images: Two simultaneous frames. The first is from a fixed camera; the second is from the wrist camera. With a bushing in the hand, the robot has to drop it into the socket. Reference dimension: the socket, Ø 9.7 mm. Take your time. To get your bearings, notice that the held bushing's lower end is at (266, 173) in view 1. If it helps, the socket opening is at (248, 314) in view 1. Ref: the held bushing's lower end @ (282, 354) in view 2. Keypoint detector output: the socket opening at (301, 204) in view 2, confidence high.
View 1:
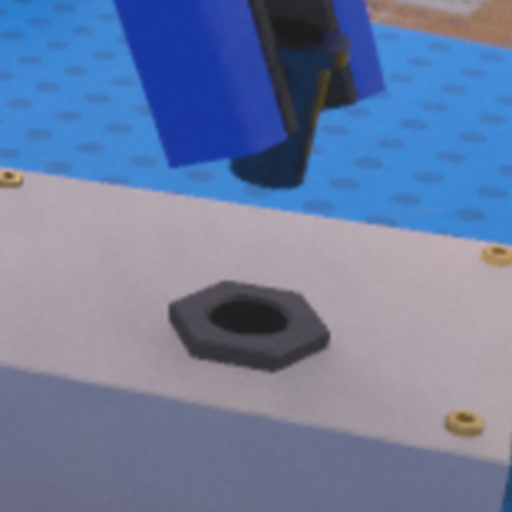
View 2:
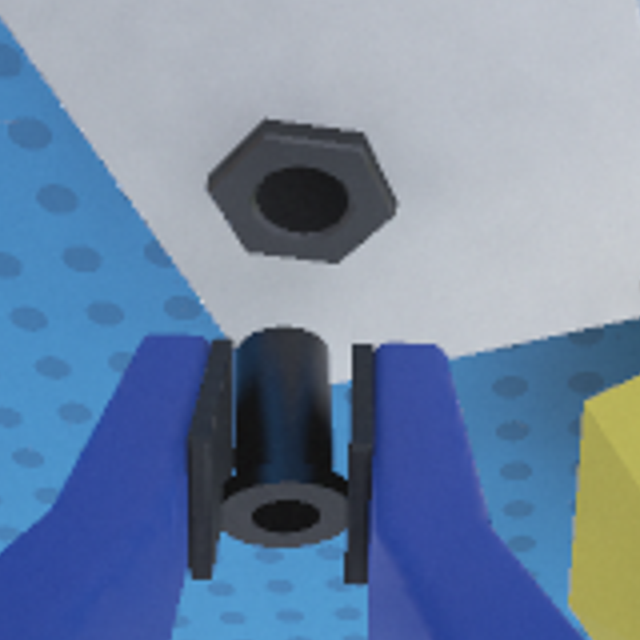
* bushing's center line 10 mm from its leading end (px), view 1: (284, 95)
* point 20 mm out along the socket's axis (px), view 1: (264, 168)
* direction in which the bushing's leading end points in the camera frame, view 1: [-0.10, 0.88, 0.47]
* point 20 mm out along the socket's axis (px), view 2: (290, 351)
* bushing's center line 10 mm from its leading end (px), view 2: (284, 443)
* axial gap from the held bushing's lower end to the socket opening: 19.8 mm
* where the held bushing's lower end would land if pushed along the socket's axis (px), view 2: (294, 209)
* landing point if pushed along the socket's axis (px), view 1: (250, 319)
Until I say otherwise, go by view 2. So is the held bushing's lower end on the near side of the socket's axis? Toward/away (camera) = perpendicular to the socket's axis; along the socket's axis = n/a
no
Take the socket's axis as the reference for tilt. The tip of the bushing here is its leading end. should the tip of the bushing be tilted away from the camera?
yes
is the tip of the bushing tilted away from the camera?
no
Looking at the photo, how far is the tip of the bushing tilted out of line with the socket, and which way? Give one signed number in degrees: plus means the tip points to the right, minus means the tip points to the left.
-5°
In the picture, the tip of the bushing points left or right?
left
